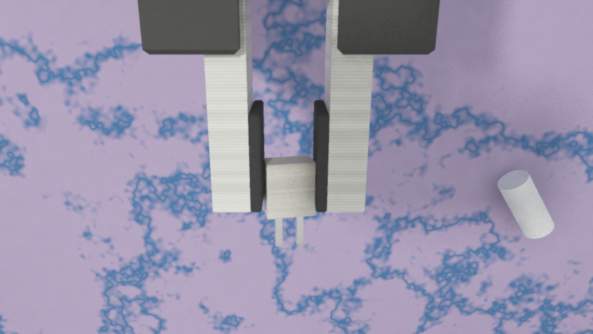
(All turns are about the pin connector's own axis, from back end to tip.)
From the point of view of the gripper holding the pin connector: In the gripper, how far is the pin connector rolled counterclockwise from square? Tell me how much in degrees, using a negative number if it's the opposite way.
+11
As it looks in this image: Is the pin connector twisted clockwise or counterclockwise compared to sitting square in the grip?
counterclockwise
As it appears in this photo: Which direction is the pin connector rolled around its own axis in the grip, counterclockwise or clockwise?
counterclockwise
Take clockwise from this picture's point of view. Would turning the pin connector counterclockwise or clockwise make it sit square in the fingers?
clockwise
